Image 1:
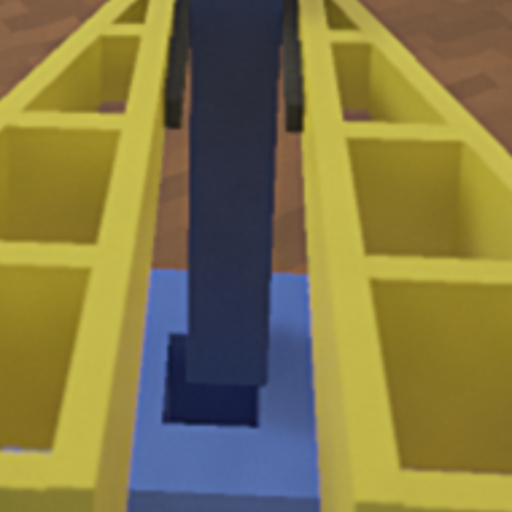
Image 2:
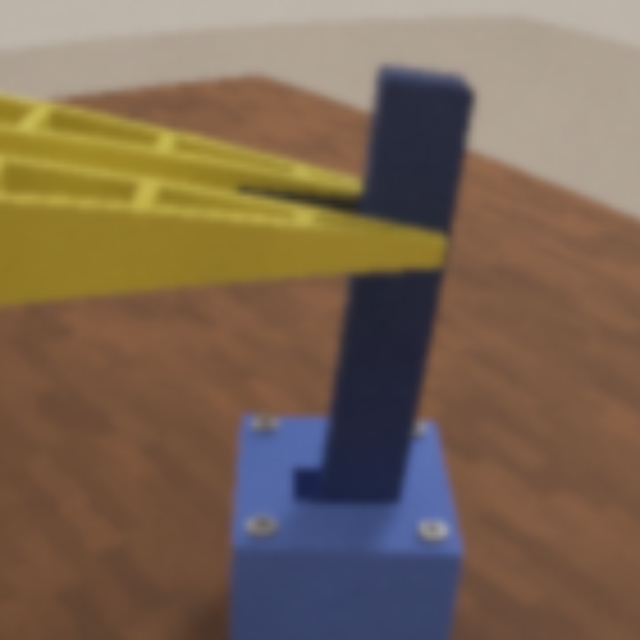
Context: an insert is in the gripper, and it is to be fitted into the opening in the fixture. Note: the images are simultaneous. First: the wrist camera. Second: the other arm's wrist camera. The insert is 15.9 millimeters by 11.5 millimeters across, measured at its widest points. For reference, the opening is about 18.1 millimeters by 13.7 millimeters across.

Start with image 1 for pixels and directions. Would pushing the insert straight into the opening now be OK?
Not yet. Swing the insert's upper end 4° towards the camera, pivoting on its tip. Move the insert 2.1 mm left and 4.4 mm towards the camera. Then push it straight in.

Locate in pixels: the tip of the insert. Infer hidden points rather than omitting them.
[227, 353]

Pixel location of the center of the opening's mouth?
[212, 378]

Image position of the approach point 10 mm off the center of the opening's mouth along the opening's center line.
[213, 325]

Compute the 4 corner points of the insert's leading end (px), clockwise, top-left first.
[197, 322], [258, 325], [259, 386], [194, 383]

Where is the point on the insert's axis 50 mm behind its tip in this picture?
[235, 48]

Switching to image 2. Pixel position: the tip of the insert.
[358, 488]

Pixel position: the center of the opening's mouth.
[336, 485]

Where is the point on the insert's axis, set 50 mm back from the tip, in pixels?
[397, 262]

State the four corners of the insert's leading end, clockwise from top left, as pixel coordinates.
[325, 473], [390, 479], [393, 504], [326, 498]

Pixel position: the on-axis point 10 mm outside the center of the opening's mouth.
[339, 443]

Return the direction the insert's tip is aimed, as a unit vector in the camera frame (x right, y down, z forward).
[-0.10, 0.83, 0.56]

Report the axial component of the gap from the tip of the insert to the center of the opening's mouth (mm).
0.7 mm

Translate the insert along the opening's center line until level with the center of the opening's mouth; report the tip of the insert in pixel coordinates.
[358, 491]

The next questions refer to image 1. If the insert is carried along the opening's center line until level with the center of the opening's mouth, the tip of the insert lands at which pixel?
[227, 357]

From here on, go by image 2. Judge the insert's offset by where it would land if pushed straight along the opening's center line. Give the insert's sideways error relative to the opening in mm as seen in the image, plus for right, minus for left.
+4.6 mm

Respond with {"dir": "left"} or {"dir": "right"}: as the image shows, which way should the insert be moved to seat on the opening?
{"dir": "left"}
